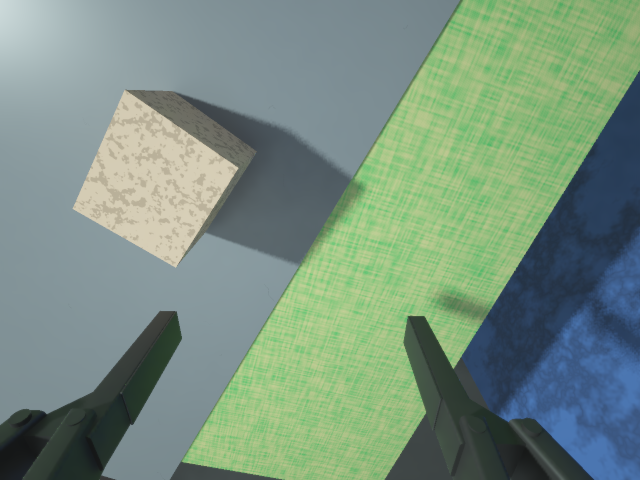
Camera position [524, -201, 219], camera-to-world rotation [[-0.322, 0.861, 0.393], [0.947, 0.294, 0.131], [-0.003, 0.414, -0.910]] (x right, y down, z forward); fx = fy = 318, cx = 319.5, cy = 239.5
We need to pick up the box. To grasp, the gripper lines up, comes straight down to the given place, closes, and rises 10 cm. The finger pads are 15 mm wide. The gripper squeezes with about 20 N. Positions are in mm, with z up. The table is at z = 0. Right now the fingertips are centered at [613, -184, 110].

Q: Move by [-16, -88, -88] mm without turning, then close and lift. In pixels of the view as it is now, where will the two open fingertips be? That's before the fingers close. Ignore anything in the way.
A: [99, 177] and [254, 180]

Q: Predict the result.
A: It's held firmly, and lifts cleanly.

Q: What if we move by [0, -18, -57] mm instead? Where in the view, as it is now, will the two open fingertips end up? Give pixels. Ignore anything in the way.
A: [187, 252] and [353, 256]

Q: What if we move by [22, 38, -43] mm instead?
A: [267, 321] and [430, 324]

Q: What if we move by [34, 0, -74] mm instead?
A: [215, 291] and [358, 294]

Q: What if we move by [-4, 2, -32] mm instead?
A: [210, 280] and [397, 283]

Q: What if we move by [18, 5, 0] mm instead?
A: [183, 358] and [397, 362]

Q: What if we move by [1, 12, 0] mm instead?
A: [206, 333] and [428, 337]

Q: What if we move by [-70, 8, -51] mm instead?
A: [259, 152] and [456, 157]

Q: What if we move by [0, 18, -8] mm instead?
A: [225, 323] and [435, 327]
